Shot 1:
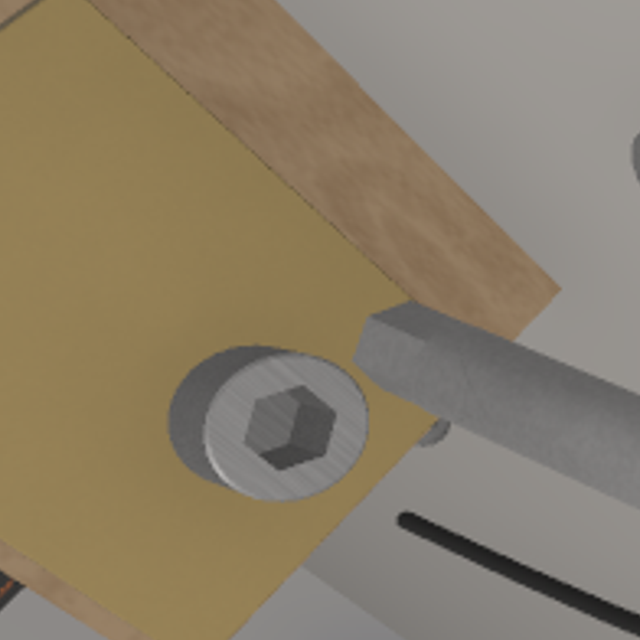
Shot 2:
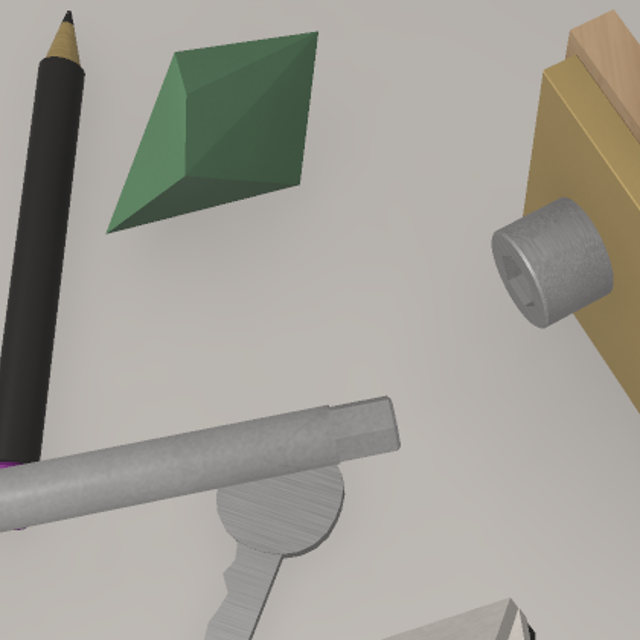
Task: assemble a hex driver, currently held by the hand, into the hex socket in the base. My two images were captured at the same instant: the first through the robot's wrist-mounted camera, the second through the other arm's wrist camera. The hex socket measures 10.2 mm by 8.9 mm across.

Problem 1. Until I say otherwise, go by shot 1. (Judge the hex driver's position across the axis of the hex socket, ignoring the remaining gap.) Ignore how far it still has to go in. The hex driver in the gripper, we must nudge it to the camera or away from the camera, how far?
Away from the camera, 4 mm.

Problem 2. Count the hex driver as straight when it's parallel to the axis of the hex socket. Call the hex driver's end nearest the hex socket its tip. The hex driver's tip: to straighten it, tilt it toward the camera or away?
Away, by 16.0°.

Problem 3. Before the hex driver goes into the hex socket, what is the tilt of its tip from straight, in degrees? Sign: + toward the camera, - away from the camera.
+16.0°

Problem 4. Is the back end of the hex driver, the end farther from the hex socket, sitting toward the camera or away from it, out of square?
Away from it

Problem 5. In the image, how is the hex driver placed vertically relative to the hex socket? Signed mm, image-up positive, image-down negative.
+11 mm

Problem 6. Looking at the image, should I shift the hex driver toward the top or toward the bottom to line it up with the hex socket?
Shift it toward the bottom of the image.

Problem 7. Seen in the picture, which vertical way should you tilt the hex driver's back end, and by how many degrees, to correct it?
Up, 8.1°

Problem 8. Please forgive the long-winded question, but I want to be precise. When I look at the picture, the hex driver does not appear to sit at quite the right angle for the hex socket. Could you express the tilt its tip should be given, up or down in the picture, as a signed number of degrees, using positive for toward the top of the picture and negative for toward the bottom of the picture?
-8.1°
